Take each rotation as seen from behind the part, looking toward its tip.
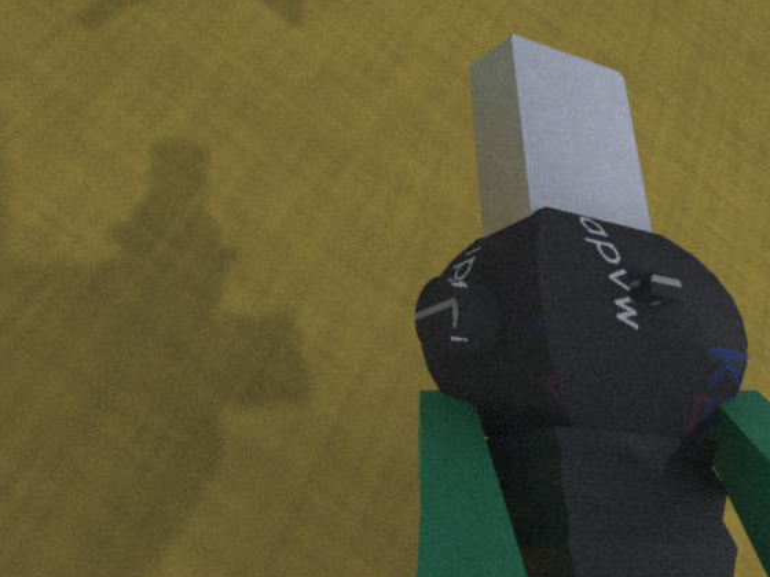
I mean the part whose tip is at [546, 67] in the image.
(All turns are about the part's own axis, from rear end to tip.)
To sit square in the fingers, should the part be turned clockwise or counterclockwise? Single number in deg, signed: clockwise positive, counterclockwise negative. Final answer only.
-31
